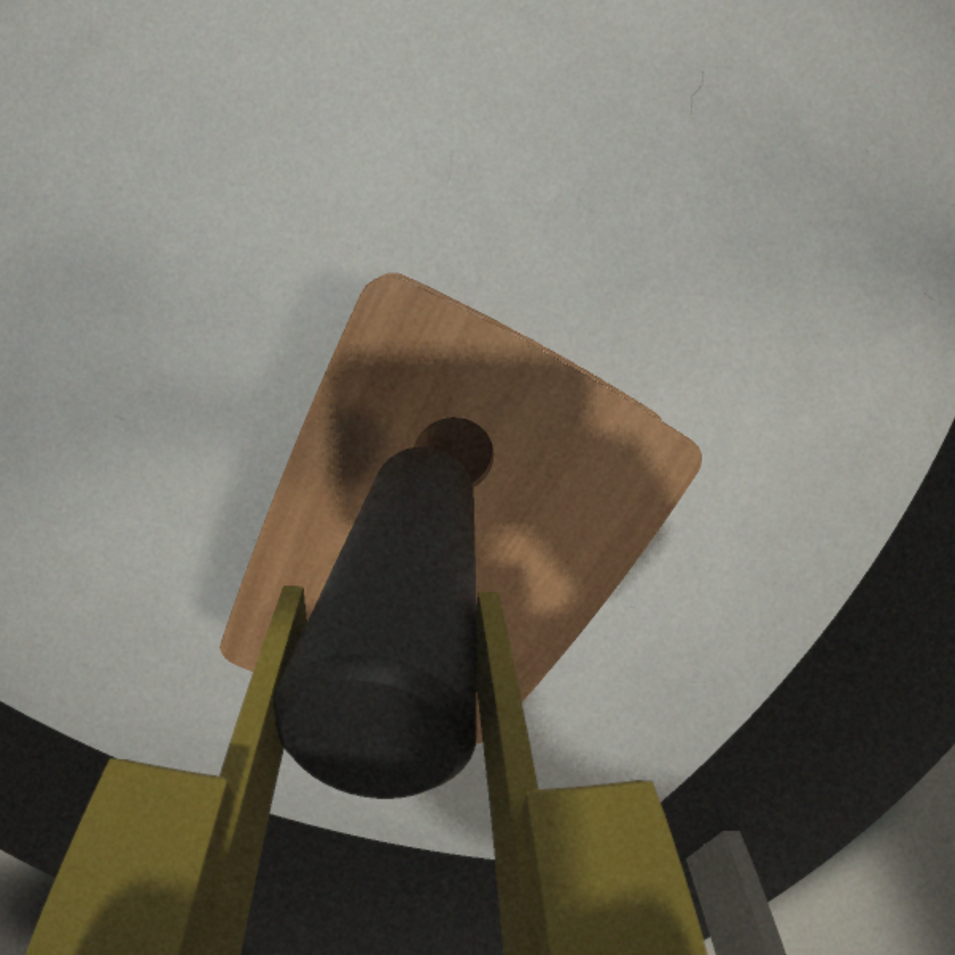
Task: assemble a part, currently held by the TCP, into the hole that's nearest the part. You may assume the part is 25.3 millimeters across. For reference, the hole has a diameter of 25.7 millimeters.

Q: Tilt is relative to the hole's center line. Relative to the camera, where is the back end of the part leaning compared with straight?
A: Toward the camera
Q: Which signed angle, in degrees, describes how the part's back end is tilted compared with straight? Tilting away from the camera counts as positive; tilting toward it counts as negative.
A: -4.8°
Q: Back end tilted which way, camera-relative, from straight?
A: Toward the camera.
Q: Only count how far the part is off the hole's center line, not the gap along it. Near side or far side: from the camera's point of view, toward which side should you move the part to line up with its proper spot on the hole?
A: Far side
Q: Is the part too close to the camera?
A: Yes.
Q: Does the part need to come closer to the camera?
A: No.
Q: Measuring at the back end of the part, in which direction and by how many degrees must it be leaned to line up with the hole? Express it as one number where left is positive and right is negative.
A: -4.6°
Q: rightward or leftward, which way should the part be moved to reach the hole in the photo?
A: rightward
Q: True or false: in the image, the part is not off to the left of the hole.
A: False
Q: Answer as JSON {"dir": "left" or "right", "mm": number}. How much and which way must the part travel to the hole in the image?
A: {"dir": "right", "mm": 9.3}
